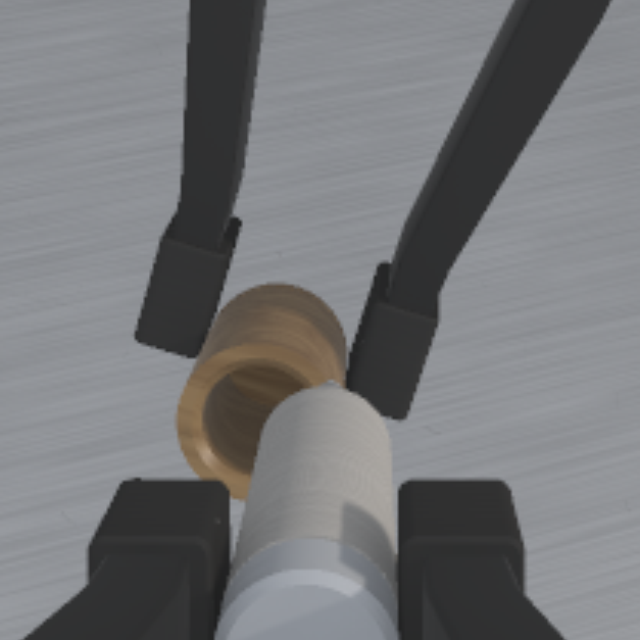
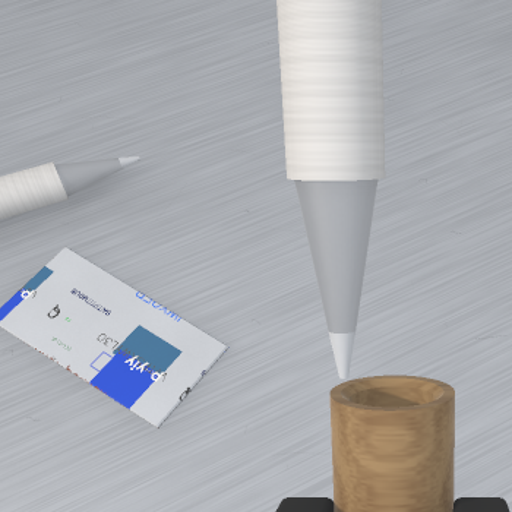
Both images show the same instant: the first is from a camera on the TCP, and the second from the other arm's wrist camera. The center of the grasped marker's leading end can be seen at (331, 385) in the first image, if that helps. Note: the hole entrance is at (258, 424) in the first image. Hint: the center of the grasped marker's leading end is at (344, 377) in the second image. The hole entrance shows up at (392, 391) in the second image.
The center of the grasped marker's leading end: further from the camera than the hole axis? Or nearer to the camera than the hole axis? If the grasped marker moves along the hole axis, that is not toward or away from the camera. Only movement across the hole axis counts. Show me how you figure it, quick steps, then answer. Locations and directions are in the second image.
The second image: leading end at (344, 377), hole at (392, 391)
The first image: leading end at (331, 385), hole at (258, 424)
Let g be the gap along the axis, d the offset away from the second image's camera, and s the offset to the right in the second image
s ≈ -8.7 mm
In the second image it looks 2.6 mm out along the axis: 0.96 g + 0.28 d + 0.01 s = 2.6
In the first image it looks -7.7 mm out along the axis: 0.28 g + 0.96 d + 0.03 s = -7.7
Solving: g = 5.5 mm, d = -9.4 mm
Answer: Nearer

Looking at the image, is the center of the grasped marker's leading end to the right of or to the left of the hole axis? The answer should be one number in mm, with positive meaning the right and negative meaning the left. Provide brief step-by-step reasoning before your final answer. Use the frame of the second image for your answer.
Leading end at (344, 377), hole at (392, 391)
Gap along the axis ≈ 5.5 mm
Pushed straight in, it lands at (344, 407)
Its miss has a component of 47.9 px to the left
Scale that way ≈ 5.5 px/mm
Offset = 47.9 / 5.5 = 8.7 mm
Answer: -8.7

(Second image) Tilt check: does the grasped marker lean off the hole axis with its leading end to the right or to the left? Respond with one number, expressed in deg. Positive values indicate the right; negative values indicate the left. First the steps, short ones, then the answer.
Leading end at (344, 377)
50 mm back along its center line: (332, 66)
If it were straight, that would be at (333, 66)
The difference has a component of 1.6 px to the left
At about 6.49 px/mm, that's 1.6 / 6.49 = 0.2 mm
Its back end leans asin(0.2 / 50) = 0° that way
Answer: 0
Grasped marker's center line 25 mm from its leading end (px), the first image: (326, 432)
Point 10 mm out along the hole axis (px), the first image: (253, 443)
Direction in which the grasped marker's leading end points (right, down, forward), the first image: [0.01, -0.19, 0.98]
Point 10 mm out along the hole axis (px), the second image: (391, 339)
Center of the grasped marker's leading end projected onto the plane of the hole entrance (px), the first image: (332, 375)

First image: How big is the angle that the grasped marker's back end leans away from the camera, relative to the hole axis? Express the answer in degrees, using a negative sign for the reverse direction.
-1
